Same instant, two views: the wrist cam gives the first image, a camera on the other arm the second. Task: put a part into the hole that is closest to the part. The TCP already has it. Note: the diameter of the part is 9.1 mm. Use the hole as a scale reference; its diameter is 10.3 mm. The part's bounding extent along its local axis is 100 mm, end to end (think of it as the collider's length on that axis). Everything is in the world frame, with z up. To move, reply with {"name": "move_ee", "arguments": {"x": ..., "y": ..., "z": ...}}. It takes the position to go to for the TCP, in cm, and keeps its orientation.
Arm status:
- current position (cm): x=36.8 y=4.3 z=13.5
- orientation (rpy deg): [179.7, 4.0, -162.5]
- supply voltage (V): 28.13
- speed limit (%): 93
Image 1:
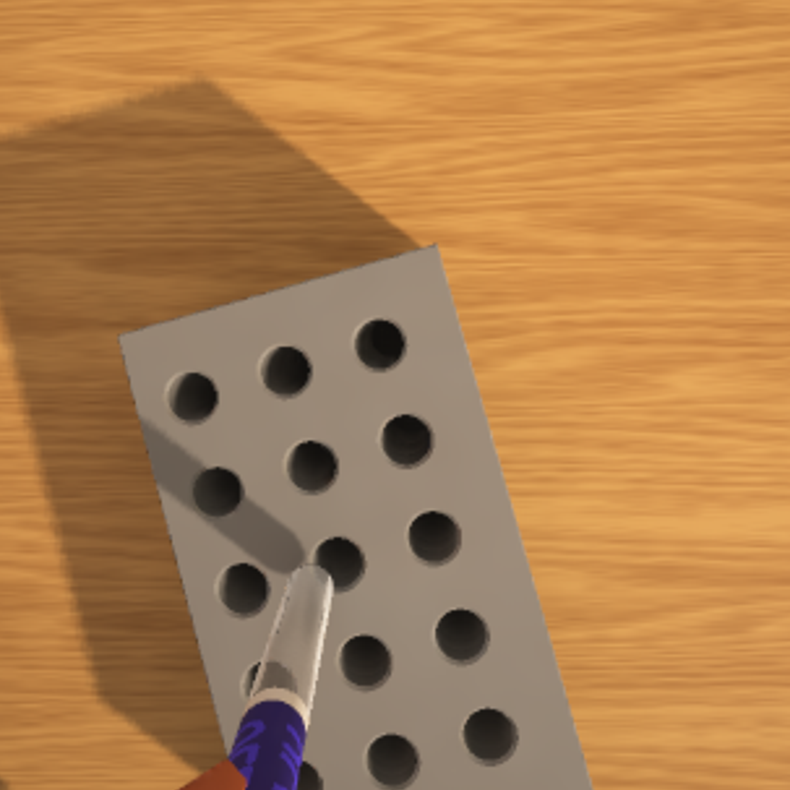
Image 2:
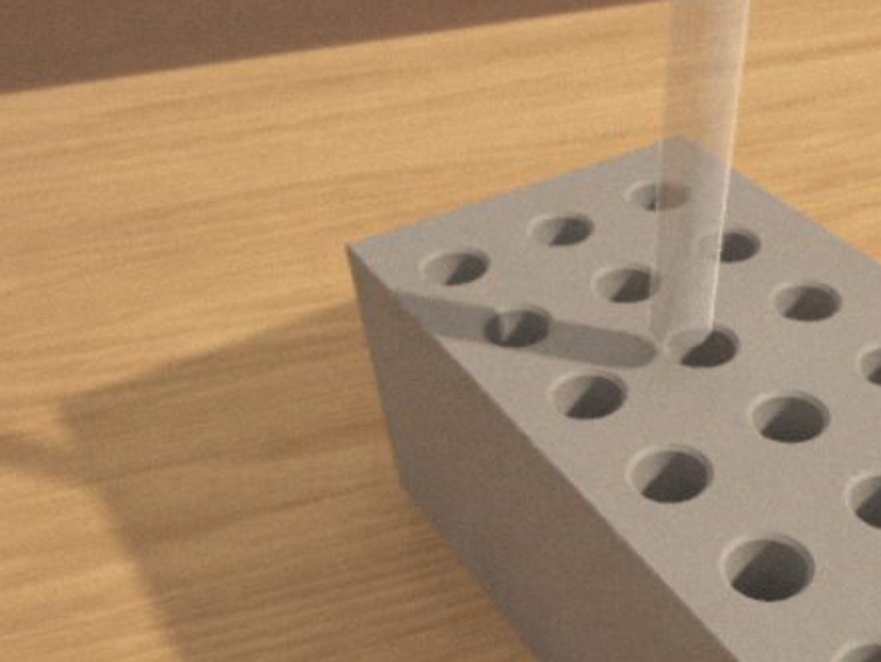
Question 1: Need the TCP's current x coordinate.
36.8 cm
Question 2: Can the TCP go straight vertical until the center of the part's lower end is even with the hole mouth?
{"name": "move_ee", "arguments": {"x": 36.8, "y": 4.3, "z": 13.0}}
